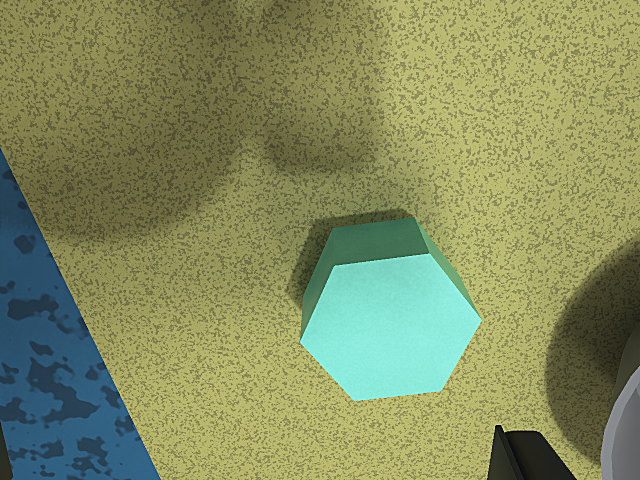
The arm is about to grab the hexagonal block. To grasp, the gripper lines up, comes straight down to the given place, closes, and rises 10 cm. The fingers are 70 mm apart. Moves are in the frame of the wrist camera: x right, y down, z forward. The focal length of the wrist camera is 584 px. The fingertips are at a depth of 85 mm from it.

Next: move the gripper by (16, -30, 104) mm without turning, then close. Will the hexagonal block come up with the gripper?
No.

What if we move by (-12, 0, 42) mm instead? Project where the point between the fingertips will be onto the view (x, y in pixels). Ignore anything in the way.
(219, 381)

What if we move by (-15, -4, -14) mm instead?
(109, 456)

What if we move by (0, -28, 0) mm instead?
(248, 256)

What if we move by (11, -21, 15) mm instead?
(326, 297)

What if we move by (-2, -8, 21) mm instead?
(251, 364)
